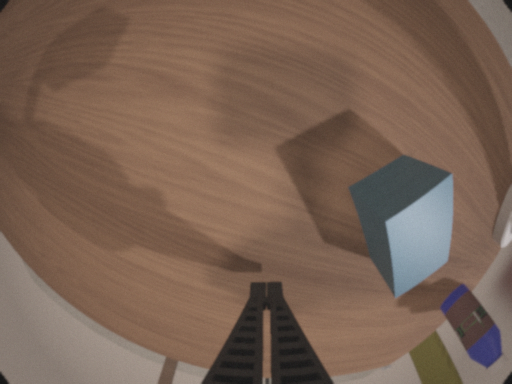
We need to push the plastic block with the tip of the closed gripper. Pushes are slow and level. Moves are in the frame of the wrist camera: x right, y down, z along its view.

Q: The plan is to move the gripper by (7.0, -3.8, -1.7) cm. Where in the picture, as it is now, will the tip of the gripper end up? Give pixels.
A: (396, 220)

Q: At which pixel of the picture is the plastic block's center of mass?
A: (405, 227)

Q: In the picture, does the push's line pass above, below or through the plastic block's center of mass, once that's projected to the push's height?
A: Through it

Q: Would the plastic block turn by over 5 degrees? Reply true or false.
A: false
